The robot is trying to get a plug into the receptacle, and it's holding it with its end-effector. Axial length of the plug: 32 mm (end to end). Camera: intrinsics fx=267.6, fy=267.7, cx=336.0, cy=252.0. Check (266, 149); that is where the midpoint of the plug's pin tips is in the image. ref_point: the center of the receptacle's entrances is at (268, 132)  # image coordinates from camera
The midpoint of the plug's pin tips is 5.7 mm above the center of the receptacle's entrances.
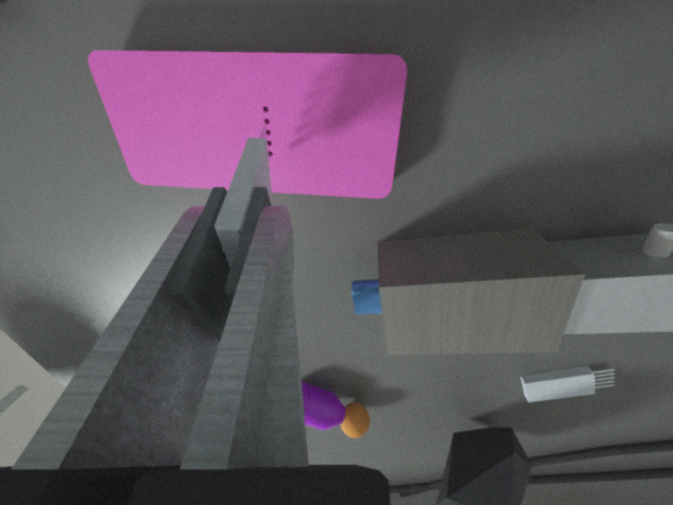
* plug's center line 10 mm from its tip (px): (259, 175)
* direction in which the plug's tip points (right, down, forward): [0.00, -0.79, 0.61]
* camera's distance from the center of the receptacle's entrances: 7.5 cm
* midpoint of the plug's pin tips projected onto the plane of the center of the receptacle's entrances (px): (274, 144)
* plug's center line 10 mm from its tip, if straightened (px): (250, 158)
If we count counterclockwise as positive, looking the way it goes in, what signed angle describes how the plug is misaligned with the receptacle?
-6°
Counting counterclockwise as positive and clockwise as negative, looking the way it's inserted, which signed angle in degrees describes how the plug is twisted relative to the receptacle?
-6°
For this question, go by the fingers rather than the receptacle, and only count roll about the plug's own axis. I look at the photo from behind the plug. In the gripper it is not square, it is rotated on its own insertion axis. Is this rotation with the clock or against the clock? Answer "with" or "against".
with
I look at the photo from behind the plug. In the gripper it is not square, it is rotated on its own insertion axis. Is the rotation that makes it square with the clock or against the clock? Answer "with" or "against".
against
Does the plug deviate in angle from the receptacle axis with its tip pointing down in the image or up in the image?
up
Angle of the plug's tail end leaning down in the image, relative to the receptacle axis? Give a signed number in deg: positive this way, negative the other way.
+22
